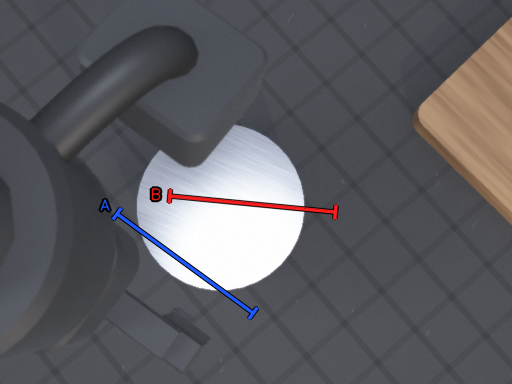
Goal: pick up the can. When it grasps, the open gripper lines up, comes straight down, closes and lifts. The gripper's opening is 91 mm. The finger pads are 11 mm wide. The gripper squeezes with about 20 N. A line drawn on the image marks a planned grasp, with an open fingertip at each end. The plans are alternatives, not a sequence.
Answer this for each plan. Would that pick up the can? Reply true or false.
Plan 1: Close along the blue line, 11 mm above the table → false
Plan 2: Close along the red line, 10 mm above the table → false
